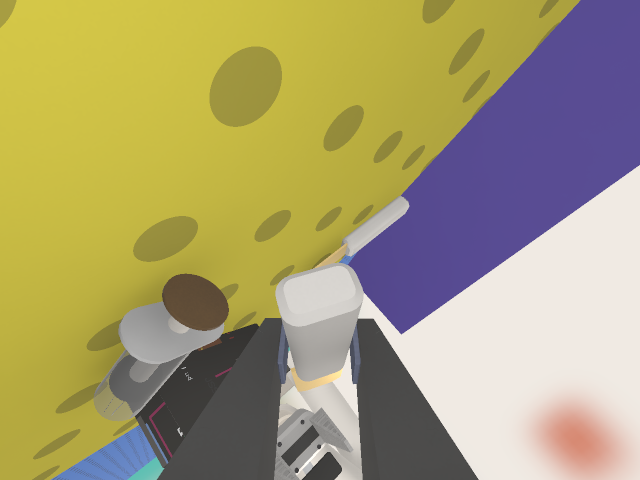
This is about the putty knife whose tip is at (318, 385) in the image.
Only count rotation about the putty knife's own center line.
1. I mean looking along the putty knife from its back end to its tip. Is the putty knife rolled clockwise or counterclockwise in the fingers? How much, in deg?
18° counterclockwise

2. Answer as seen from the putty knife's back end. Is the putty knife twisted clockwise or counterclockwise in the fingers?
counterclockwise

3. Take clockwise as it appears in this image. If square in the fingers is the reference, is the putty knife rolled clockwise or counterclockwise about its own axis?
counterclockwise
